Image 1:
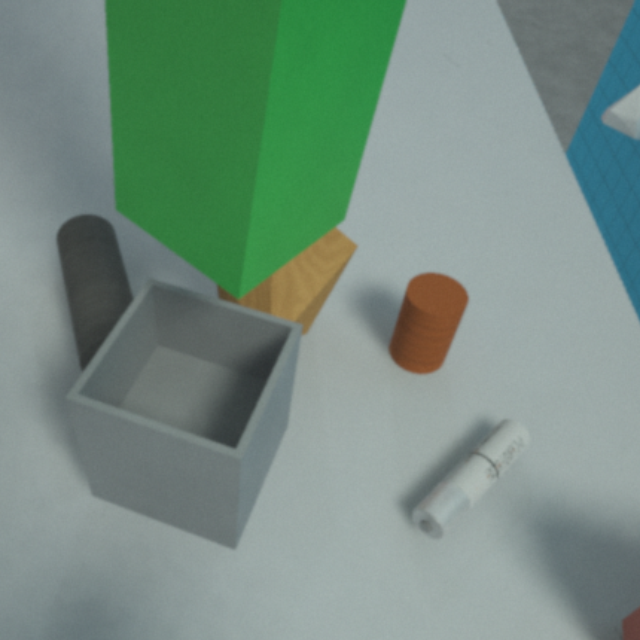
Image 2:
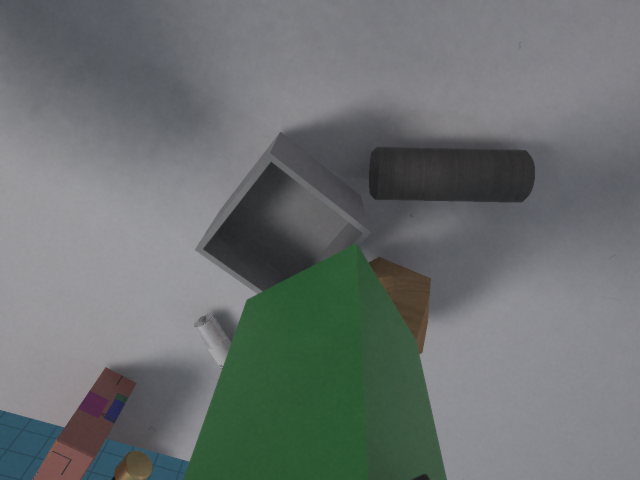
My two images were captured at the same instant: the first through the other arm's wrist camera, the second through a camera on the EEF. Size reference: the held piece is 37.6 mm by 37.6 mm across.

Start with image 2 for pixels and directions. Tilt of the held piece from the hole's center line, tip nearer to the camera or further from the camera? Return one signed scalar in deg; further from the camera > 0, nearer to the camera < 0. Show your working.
Tip at x=332, y=320
50 mm back along its center line: x=326, y=450
If it were straight, that would be at x=338, y=440
The difference has a component of 11.2 px further from the camera
At about 3.76 px/mm, that's 11.2 / 3.76 = 3.0 mm
Its rear end leans asin(3.0 / 50) = 3° that way, so its tip points nearer to the camera
Answer: -3
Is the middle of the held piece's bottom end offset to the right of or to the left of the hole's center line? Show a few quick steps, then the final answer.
Tip at x=332, y=320, hole at x=282, y=241
Gap along the axis ≈ 27.7 mm
Pushed straight in, it lands at x=330, y=281
Its miss has a component of 50.6 px to the right
Scale that way ≈ 2.86 px/mm
Offset = 50.6 / 2.86 = 17.7 mm
Answer: Right
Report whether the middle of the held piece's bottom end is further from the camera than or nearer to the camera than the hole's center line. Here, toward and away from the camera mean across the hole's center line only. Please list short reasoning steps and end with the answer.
Image 2: tip at x=332, y=320, hole at x=282, y=241
Image 1: tip at x=232, y=215, hole at x=190, y=359
Let g be the gap along the axis, d the offset away from image 2's camera, and s the offset to the right in image 2
s ≈ 17.7 mm
In image 2 it looks 20.6 mm out along the axis: 0.36 g + 0.92 d - 0.13 s = 20.6
In image 1 it looks 33.0 mm out along the axis: 0.64 g + 0.13 d + 0.76 s = 33.0
Solving: g = 27.7 mm, d = 14.1 mm
Answer: Further
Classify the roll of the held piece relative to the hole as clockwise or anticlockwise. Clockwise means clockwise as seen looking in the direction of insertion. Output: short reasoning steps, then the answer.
Across its tip, its midline runs from x=280, y=345 to x=387, y=294
Matched to the hole, that would run from x=294, y=358 to x=373, y=278
So it's rolled about 20° clockwise
Answer: Clockwise
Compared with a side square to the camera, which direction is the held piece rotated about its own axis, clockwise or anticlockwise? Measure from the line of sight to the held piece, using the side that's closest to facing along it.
Anticlockwise
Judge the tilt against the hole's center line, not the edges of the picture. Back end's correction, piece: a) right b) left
a
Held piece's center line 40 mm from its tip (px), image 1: x=252, y=47
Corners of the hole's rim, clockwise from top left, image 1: x=152, y=284, x=292, y=327, x=236, y=449, x=77, y=394
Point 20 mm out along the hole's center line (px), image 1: x=188, y=301
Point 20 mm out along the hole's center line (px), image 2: x=277, y=264
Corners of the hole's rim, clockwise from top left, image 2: x=271, y=161, x=362, y=233, x=292, y=312, x=202, y=249
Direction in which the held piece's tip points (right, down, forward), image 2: [0.05, -0.40, 0.91]
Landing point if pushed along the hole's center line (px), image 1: x=229, y=299
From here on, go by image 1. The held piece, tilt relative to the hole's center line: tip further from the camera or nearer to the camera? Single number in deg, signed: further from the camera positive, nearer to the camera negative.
2
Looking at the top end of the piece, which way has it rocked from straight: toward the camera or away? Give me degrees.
Toward the camera, 2°
